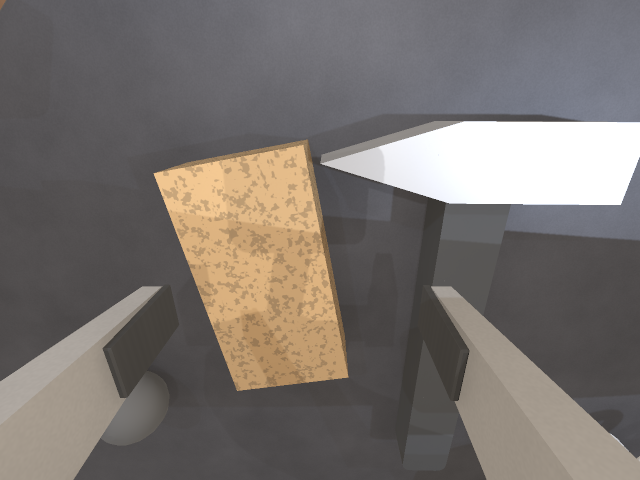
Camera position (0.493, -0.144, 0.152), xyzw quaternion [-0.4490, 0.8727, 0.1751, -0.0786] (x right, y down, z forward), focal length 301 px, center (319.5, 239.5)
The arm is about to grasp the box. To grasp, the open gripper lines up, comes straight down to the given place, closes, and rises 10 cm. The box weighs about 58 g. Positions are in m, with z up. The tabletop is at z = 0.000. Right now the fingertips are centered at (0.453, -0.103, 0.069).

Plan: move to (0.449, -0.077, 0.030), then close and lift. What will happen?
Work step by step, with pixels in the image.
Open fingertips: (181, 290) and (350, 290)
Their height above the table: 0.030 m
Way in: clear.
The fingers overlap it by 0.003 m from their tips.
Width at the pads: 0.063 m
Once gripped, the pads press on it about 10° from head-on.
Weight: about 58 g
Center of mass: (270, 272), 0.002 m horizontally from the middle of where it's gripped
The pads can hold that.
Answer: It's held firmly, and lifts cleanly.
